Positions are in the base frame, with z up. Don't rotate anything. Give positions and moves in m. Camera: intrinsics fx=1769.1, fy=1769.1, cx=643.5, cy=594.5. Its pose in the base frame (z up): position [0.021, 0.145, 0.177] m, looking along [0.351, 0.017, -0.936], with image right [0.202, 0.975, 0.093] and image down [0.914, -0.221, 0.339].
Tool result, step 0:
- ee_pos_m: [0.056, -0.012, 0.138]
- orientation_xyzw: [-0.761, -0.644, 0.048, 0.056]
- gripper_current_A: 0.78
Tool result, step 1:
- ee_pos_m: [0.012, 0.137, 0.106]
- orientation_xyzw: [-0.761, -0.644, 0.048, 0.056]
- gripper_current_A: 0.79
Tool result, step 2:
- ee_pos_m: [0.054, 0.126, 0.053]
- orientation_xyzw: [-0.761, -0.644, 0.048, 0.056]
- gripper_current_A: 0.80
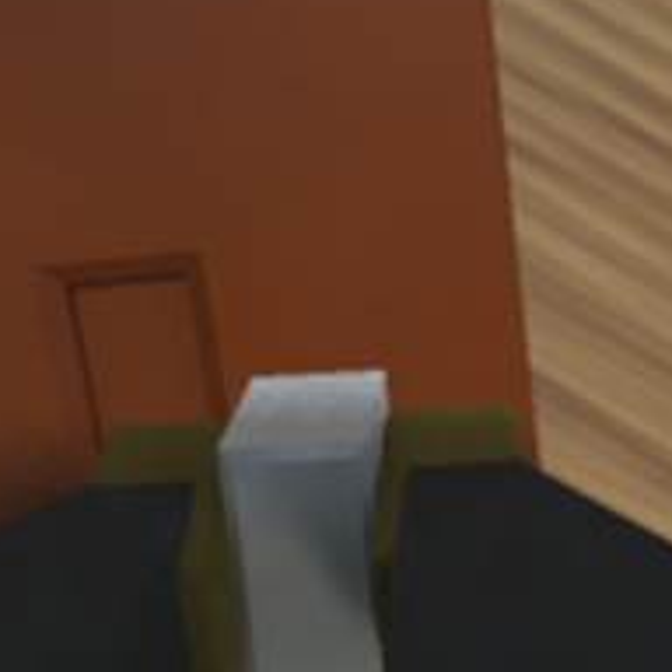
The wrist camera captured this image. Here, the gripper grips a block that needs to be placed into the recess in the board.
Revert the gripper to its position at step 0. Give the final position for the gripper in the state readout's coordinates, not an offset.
[0.056, -0.012, 0.138]
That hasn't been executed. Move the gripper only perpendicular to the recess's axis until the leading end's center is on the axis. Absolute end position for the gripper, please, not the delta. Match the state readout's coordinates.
[0.048, 0.109, 0.053]
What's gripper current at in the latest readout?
0.80 A
